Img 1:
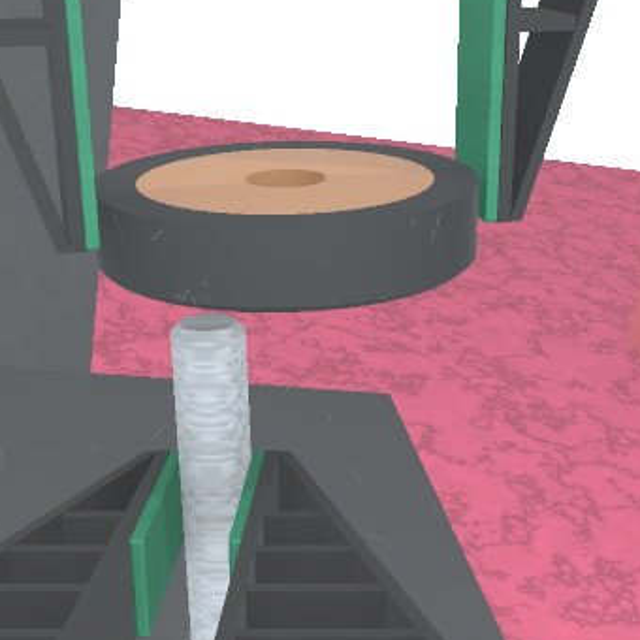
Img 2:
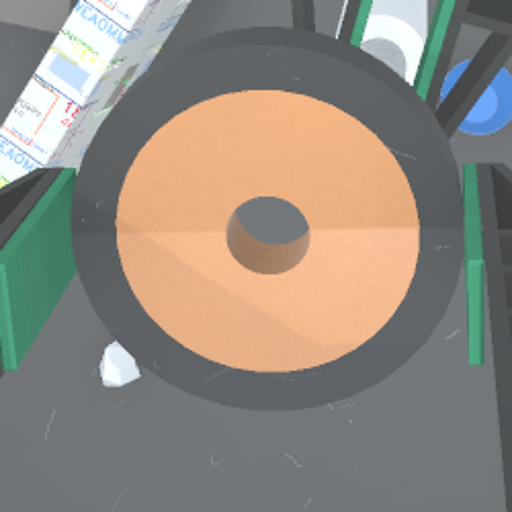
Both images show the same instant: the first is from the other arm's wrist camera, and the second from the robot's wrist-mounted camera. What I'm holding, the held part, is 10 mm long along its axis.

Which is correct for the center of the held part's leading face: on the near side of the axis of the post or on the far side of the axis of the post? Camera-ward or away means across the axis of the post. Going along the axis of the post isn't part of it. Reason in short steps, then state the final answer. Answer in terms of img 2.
Img 2: leading end at (275, 207), post at (364, 175)
Img 1: leading end at (288, 255), post at (207, 322)
Let g be the gap along the axis, d the offset away from img 2's camera, and s the offset to the right in img 2
s ≈ -10.5 mm
In img 2 it looks 5.5 mm out along the axis: 0.33 g + 0.94 d + 0.08 s = 5.5
In img 1 it looks 8.0 mm out along the axis: 0.95 g + 0.31 d + 0.02 s = 8.0
Solving: g = 7.3 mm, d = 4.2 mm
Answer: far side
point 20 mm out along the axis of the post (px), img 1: (198, 163)
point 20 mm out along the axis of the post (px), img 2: (357, 230)
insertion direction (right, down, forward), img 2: [0.00, -0.32, 0.95]
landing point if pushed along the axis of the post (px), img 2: (281, 188)
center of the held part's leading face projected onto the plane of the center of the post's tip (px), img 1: (290, 310)
